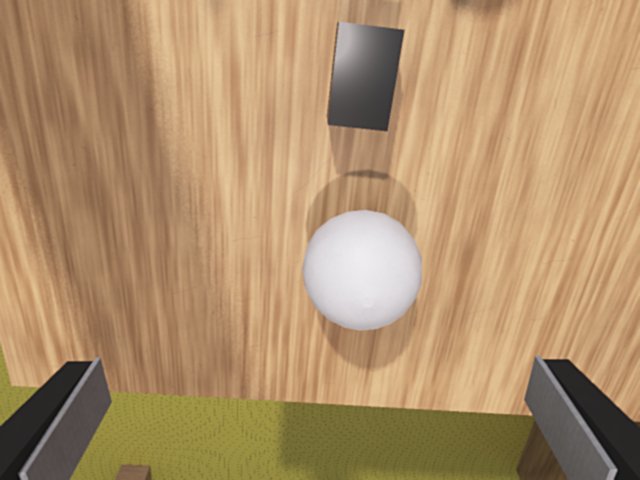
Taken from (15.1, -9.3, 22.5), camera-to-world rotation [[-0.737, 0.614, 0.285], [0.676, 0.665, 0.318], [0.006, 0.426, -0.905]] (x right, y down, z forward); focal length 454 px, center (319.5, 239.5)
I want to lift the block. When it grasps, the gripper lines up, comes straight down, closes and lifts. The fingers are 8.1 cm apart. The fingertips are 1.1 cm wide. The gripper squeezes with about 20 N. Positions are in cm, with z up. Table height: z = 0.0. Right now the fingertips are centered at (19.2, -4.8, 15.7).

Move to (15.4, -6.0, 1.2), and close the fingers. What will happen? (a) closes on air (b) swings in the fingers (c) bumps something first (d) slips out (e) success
e
